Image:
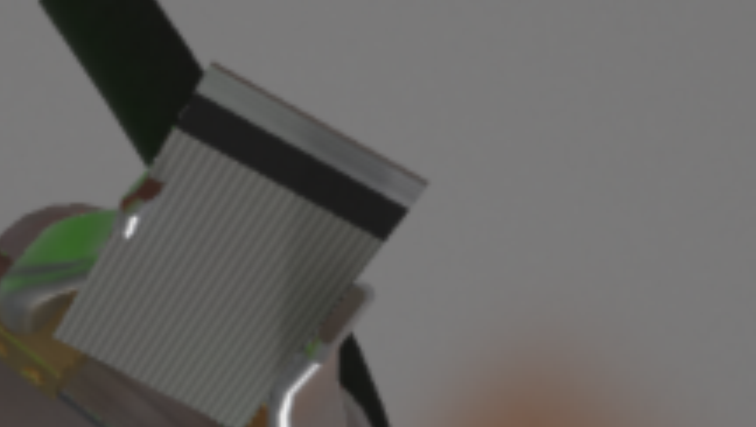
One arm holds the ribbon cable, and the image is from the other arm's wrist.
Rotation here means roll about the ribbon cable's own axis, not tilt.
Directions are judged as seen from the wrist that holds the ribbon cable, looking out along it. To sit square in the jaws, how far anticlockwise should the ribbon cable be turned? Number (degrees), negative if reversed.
14
